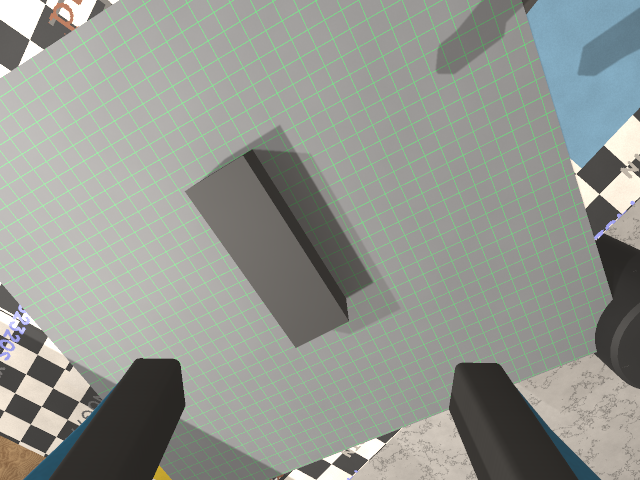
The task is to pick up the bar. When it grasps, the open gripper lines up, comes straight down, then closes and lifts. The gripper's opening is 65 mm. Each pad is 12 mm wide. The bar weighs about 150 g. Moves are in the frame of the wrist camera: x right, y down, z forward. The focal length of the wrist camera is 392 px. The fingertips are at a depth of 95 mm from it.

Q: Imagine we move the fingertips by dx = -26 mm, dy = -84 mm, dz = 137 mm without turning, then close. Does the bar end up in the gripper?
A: No

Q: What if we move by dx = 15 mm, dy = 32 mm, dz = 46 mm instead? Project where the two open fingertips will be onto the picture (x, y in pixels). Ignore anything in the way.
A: [269, 425] and [449, 427]
